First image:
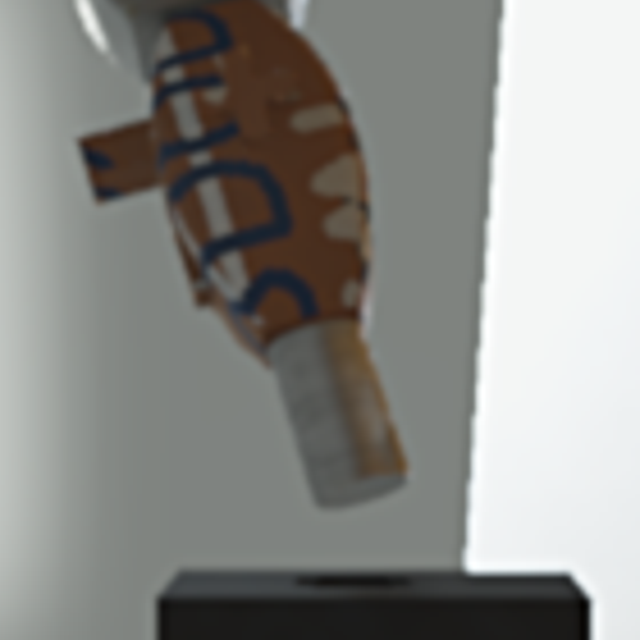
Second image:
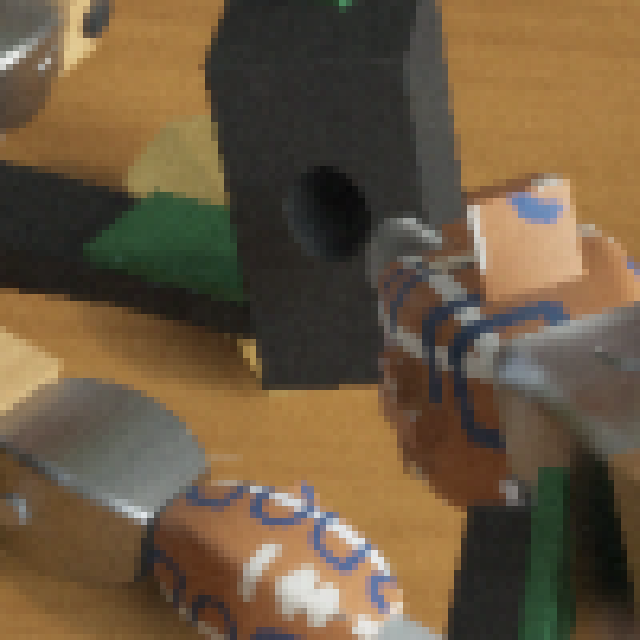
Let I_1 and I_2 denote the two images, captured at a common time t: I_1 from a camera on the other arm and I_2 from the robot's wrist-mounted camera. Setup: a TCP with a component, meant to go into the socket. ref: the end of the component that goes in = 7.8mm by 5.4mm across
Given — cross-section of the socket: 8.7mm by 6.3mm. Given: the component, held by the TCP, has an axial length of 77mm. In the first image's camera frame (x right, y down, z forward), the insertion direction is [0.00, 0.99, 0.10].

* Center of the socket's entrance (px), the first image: (352, 581)
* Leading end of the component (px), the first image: (363, 492)
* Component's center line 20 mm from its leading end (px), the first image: (289, 265)
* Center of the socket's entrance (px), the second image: (328, 215)
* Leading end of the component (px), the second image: (402, 264)
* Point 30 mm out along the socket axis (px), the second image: (266, 465)
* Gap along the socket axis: 6.0 mm
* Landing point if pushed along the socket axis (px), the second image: (411, 220)
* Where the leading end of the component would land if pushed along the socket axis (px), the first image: (363, 570)
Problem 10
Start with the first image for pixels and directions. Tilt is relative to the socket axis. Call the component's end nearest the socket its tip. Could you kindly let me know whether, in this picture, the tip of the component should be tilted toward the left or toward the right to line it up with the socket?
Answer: The tip should be tilted toward the left.
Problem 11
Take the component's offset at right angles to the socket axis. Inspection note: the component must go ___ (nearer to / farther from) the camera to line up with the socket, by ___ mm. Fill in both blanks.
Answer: Nearer to, 6.2 mm
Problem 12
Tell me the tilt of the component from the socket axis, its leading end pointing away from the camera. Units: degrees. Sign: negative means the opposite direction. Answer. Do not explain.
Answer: -26
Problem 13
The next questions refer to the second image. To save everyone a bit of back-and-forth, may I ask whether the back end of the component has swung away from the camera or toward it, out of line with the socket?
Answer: Toward
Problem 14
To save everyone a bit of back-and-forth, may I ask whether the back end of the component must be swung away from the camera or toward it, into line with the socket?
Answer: Away
